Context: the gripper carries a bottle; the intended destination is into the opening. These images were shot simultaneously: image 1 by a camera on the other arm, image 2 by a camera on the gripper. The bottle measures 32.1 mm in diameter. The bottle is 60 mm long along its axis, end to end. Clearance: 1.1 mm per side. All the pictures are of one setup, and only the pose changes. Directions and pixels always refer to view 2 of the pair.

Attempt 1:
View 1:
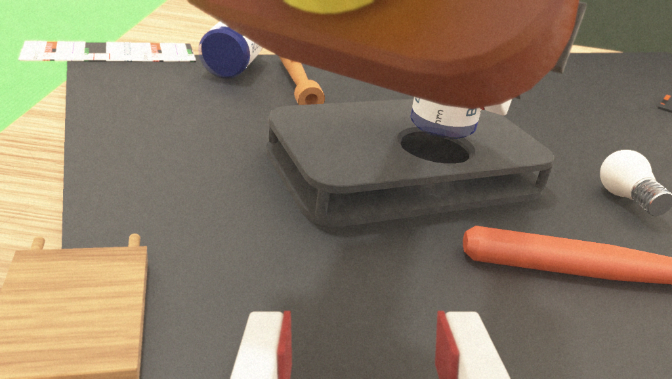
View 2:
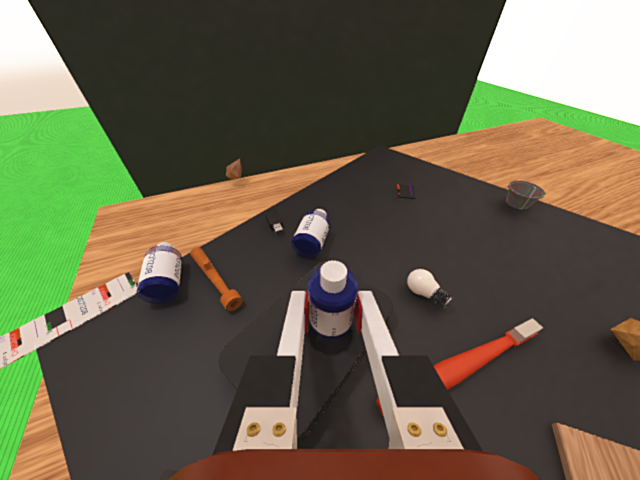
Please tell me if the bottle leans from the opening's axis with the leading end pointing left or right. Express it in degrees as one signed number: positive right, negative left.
0.0
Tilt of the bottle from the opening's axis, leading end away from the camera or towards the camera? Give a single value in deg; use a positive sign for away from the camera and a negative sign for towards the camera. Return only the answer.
0.0
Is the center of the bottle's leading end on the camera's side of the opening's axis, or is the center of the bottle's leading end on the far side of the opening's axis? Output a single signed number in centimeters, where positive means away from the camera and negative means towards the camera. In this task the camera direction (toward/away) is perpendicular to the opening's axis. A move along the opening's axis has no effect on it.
+0.50
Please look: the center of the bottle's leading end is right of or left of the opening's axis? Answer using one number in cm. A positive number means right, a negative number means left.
-0.06
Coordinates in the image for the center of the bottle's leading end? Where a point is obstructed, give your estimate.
[330, 320]
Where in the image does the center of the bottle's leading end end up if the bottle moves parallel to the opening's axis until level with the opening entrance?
[330, 325]

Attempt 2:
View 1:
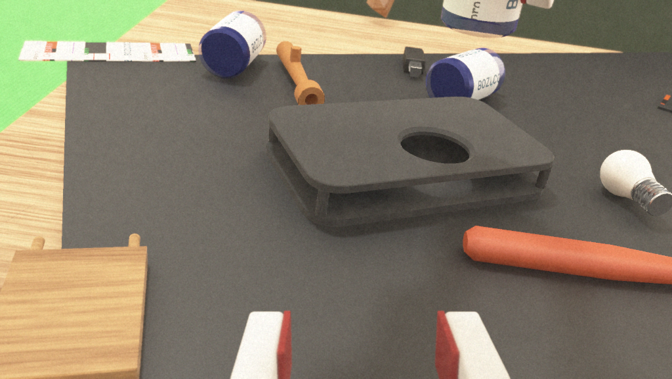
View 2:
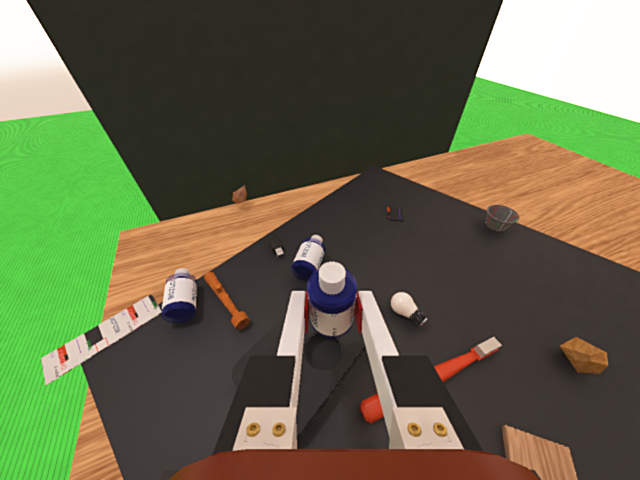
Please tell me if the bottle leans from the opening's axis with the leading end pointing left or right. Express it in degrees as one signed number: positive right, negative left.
+0.9
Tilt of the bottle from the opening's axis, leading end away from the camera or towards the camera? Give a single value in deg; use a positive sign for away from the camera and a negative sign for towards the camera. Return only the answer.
+0.9
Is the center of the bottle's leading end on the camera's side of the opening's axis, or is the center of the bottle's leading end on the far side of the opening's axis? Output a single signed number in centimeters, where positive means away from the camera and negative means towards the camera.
-0.07
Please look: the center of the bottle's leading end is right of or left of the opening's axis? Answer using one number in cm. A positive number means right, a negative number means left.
+0.64
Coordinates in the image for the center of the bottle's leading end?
[331, 319]
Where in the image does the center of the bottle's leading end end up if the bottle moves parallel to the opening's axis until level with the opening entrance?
[330, 349]

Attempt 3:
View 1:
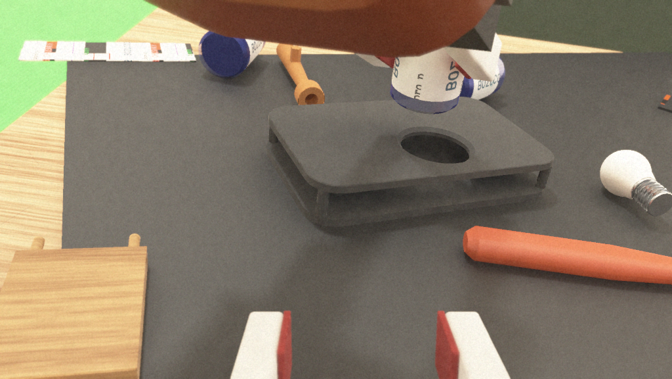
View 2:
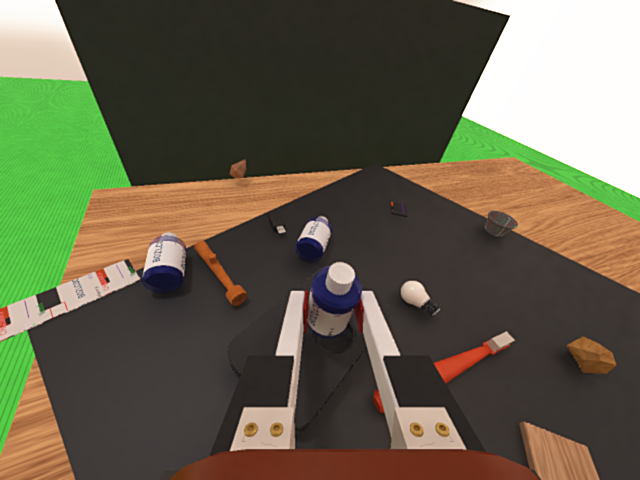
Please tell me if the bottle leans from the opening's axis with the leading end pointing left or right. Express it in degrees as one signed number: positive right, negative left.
-1.3
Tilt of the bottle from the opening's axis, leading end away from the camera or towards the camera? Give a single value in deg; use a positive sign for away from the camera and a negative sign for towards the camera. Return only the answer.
+3.4
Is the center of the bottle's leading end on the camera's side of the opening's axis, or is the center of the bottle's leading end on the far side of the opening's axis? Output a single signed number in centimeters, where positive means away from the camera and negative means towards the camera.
-0.52
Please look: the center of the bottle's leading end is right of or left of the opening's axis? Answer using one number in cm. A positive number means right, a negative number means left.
-0.90
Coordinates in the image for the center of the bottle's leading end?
[326, 319]
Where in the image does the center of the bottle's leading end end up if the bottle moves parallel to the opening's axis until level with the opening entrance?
[322, 332]

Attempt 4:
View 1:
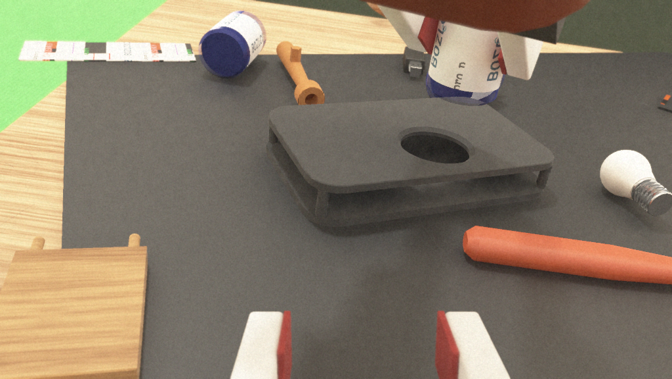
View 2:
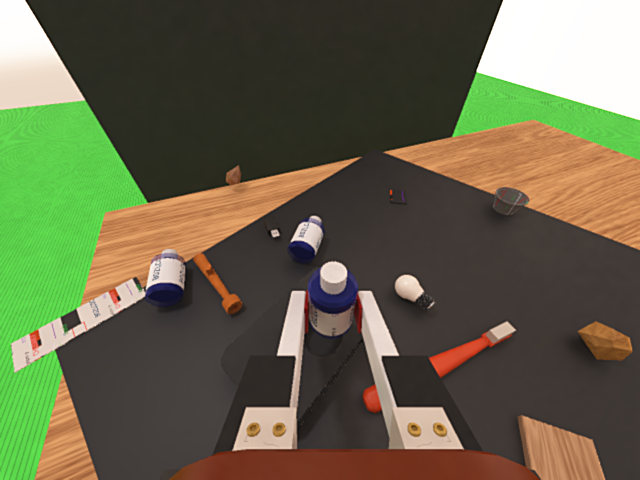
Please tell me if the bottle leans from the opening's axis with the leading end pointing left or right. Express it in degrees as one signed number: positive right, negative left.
0.0
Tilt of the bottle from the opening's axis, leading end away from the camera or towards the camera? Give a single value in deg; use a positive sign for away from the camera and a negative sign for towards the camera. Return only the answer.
0.0
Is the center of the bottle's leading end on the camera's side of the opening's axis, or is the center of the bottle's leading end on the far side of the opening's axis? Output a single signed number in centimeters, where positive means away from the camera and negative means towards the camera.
-0.14
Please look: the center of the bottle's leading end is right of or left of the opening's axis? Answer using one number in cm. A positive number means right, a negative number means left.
+0.62
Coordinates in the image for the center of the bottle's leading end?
[330, 319]
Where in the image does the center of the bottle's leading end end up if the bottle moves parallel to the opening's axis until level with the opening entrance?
[329, 335]
